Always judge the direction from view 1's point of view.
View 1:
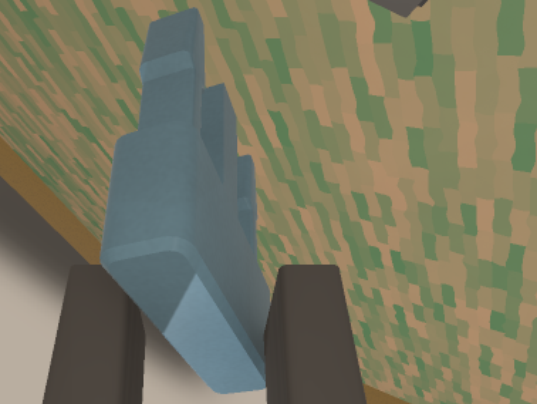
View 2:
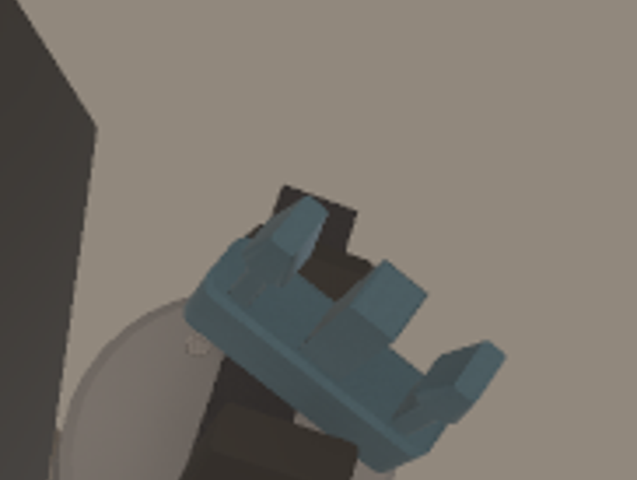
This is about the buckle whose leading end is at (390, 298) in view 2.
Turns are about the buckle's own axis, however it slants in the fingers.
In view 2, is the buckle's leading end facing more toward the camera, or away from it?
Toward
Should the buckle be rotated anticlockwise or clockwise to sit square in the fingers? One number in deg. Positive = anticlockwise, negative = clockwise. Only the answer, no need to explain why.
-20
